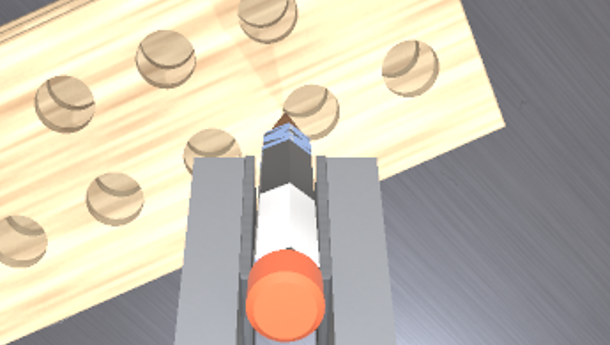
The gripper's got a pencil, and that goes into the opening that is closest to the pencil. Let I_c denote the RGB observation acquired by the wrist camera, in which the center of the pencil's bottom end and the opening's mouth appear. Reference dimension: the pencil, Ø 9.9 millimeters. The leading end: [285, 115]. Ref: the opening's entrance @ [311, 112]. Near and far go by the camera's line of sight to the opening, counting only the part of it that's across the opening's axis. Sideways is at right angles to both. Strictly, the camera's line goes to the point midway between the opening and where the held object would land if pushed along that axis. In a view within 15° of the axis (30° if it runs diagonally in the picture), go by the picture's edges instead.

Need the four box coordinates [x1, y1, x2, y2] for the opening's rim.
[282, 84, 339, 140]

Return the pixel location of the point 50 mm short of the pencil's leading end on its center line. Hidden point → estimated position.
[285, 204]

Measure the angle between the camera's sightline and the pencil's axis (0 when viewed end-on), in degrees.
16 degrees

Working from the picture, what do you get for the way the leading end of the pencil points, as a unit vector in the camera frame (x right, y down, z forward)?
[0.00, -0.35, 0.94]

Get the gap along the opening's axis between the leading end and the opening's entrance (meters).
0.0016 m

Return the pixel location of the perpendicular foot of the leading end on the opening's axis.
[311, 114]

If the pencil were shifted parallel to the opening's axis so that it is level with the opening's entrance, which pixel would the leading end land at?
[284, 113]

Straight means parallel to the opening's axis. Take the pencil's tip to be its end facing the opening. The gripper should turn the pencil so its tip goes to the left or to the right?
So the tip goes to the left.

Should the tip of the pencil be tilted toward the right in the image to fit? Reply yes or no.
no

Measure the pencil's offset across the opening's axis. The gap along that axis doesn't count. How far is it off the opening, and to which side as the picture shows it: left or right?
5.1 mm to the left

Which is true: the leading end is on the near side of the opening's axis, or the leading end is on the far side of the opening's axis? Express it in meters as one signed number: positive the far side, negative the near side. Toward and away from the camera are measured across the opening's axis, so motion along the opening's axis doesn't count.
-0.0021

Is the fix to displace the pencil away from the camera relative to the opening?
Yes
